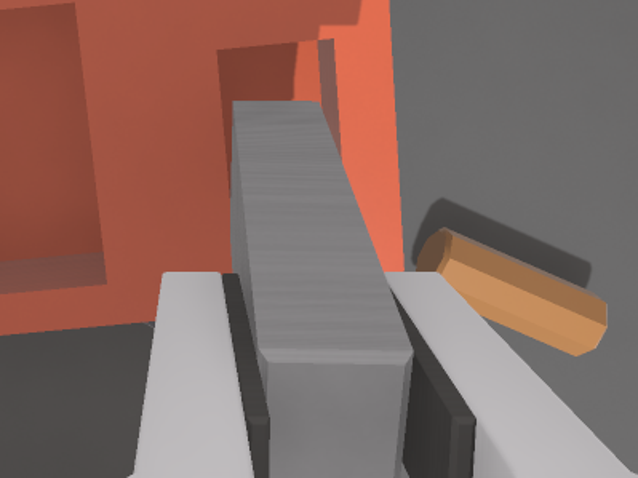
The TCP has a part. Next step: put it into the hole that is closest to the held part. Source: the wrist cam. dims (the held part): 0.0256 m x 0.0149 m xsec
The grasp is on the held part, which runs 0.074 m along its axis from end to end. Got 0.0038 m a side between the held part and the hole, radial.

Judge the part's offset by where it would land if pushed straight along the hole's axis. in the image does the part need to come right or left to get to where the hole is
right

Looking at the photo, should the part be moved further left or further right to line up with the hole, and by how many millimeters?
Further right, 3.3 mm

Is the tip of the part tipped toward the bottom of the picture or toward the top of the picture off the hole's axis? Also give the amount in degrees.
10° up

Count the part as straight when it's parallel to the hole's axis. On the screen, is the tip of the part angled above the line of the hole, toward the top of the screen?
Yes

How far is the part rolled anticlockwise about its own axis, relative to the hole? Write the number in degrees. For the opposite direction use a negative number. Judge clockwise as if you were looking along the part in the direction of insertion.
-6

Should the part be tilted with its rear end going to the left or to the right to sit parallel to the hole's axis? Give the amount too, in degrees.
2° right

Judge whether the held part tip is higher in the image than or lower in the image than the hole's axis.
Lower
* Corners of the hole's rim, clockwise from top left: (216, 49), (333, 38), (345, 205), (231, 216)
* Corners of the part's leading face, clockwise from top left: (237, 103), (312, 104), (305, 226), (234, 225)
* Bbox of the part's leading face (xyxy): [234, 103, 312, 226]
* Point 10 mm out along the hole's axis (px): (288, 139)
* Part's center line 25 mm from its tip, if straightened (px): (292, 206)
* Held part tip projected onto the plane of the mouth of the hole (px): (264, 149)
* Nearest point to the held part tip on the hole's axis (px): (291, 143)
